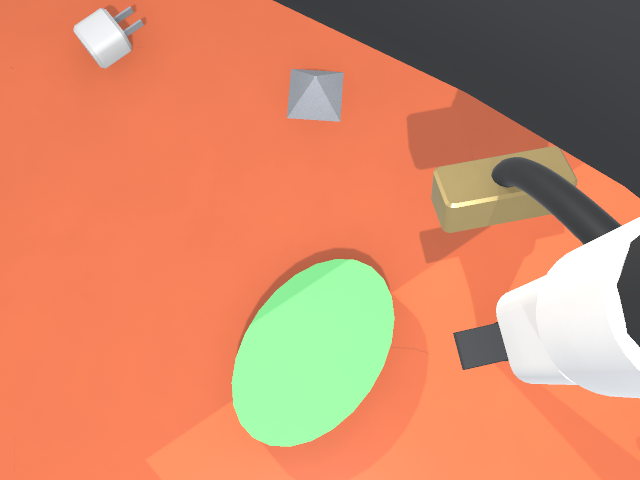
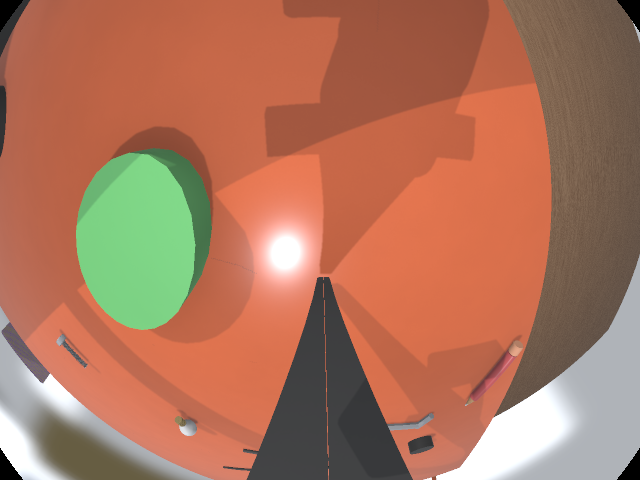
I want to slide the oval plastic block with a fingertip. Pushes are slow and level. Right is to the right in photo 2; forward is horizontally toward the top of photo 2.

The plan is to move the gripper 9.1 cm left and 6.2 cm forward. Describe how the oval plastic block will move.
It slides, and turns counterclockwise by about 30° (seen from above).
